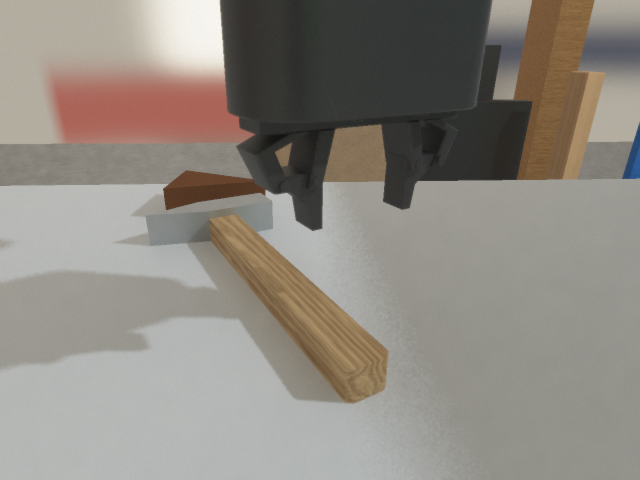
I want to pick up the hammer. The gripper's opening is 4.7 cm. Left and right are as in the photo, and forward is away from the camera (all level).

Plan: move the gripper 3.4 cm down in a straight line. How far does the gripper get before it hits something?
All the way
